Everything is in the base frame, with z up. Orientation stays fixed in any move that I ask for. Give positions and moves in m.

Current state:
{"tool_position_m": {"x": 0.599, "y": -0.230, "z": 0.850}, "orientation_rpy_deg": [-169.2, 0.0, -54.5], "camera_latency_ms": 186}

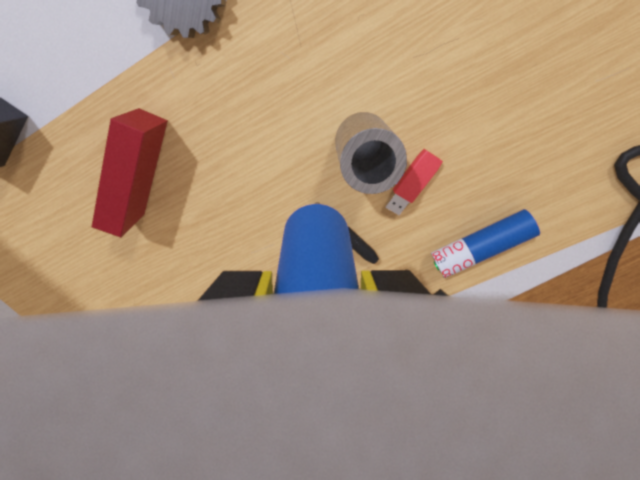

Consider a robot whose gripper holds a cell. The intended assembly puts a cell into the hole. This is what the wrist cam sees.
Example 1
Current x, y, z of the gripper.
{"x": 0.599, "y": -0.230, "z": 0.850}
